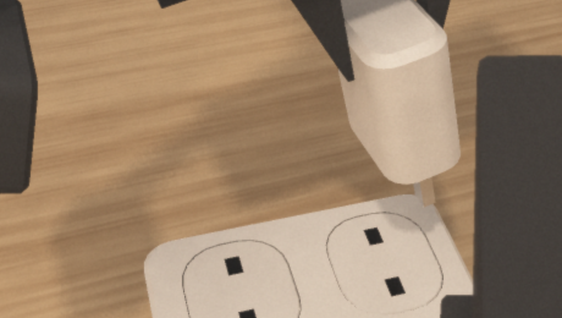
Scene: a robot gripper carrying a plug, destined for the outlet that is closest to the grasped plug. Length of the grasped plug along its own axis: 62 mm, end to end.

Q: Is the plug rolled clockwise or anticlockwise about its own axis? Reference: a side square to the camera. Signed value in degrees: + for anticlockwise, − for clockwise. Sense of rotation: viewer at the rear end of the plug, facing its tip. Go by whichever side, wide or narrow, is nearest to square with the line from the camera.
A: 19
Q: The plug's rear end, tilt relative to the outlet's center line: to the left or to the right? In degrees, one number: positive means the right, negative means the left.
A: -11
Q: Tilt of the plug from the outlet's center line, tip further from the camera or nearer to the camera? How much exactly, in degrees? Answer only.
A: Nearer, 1°
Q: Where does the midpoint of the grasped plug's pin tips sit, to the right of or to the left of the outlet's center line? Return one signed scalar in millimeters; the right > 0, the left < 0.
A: 6.0
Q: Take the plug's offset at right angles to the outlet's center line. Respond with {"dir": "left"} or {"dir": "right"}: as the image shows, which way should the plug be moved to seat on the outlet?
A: {"dir": "left"}
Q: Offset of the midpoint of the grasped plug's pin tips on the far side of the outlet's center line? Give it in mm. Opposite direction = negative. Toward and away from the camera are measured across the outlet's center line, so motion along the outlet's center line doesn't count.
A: 14.9
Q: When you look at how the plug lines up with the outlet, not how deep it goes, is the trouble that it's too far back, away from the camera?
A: Yes
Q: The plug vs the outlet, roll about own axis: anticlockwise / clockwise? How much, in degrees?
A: Anticlockwise, 5°
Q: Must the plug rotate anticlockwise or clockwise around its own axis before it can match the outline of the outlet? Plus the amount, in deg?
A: Clockwise, 5°
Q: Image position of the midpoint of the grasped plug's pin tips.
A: (410, 179)
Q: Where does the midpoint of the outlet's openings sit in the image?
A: (384, 260)
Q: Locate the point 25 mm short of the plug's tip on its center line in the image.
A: (400, 119)
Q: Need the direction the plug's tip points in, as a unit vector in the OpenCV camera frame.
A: [0.15, 0.75, 0.64]
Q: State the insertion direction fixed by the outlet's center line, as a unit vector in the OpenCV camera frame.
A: [-0.05, 0.74, 0.67]
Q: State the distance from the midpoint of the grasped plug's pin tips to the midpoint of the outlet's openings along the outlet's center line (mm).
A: 23.3 mm
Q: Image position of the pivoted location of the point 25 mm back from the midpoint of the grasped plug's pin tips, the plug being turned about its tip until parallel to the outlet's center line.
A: (416, 120)
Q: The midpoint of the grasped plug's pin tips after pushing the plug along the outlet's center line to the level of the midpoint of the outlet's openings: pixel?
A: (405, 228)
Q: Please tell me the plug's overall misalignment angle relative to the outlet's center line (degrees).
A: 12°
